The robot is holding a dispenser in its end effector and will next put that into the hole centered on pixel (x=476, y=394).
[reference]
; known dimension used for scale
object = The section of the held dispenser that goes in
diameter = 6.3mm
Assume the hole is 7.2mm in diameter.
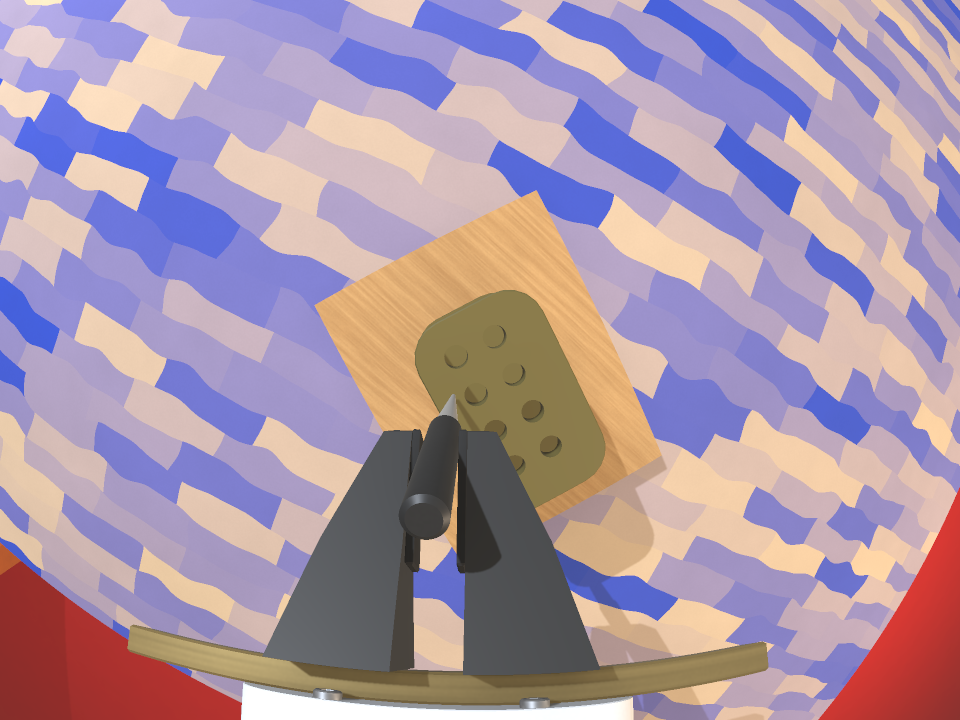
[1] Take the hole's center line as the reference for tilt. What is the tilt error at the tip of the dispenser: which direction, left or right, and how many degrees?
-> Right, 5°
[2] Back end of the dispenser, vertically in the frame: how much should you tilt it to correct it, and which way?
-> 3°, up
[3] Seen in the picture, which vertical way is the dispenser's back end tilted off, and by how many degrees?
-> Down, 3°
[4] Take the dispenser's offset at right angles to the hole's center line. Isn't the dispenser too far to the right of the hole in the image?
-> No
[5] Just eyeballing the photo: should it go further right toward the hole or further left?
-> It should go further right.
